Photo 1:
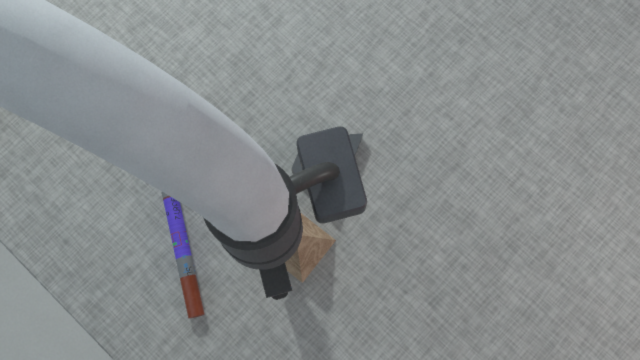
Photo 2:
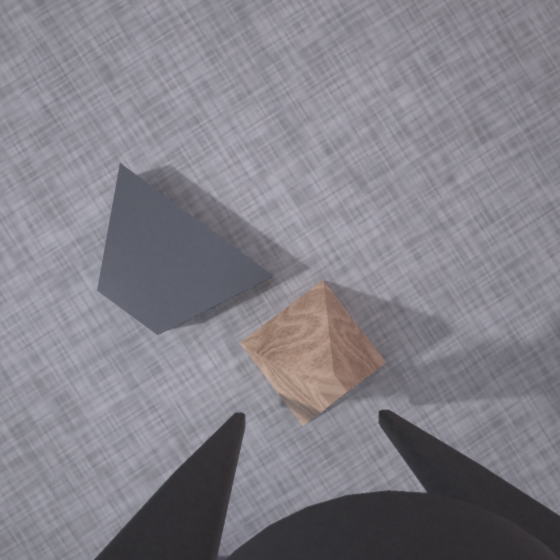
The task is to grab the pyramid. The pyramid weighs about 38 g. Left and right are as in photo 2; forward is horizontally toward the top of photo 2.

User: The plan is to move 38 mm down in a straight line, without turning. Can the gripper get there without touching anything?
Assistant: No
